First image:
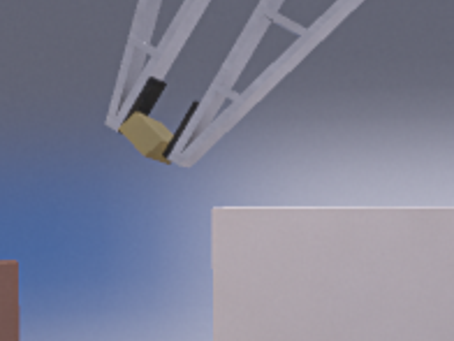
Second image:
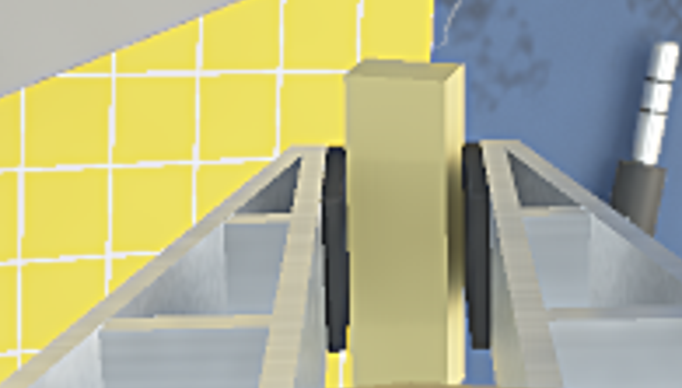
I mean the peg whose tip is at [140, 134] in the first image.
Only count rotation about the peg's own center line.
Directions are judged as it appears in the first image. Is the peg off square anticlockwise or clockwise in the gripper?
Clockwise
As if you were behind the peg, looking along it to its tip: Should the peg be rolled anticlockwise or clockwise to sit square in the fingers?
Clockwise
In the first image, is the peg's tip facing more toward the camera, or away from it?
Toward
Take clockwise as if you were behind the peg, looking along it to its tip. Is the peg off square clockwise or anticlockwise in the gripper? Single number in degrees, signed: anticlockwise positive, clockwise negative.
18
